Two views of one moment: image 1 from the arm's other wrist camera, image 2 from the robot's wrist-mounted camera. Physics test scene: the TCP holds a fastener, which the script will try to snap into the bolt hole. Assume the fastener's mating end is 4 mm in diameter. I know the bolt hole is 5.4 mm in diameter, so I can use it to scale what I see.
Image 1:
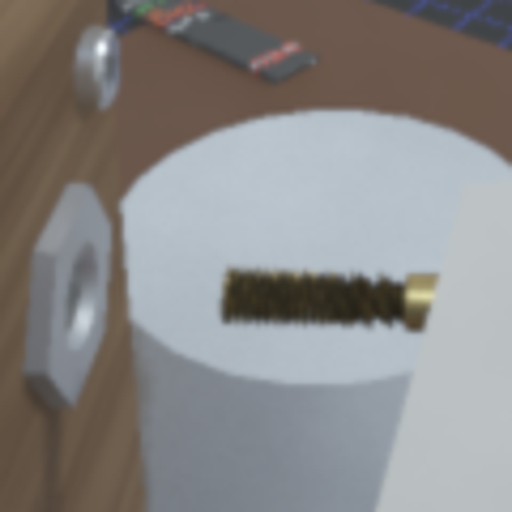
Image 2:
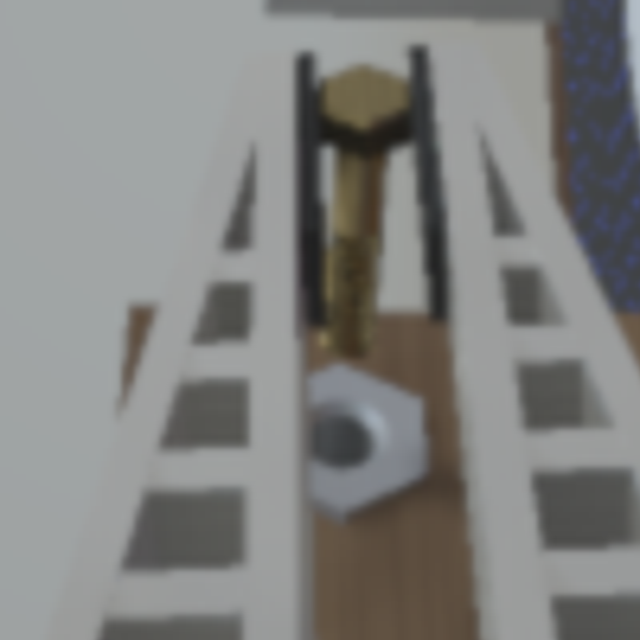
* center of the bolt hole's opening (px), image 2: [342, 434]
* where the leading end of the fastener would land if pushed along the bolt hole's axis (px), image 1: [85, 289]
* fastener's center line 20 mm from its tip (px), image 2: [363, 136]
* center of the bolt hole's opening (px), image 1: [82, 295]
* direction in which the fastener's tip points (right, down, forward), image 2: [-0.03, 0.83, 0.56]
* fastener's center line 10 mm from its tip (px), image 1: [373, 300]
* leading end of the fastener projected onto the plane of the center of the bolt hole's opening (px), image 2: [342, 427]
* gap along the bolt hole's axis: 9.4 mm
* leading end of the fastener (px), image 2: [348, 342]
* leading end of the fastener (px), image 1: [225, 294]
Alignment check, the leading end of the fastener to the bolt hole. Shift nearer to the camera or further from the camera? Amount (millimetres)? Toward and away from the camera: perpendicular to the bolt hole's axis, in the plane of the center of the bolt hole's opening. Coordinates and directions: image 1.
nearer, 0.5 mm
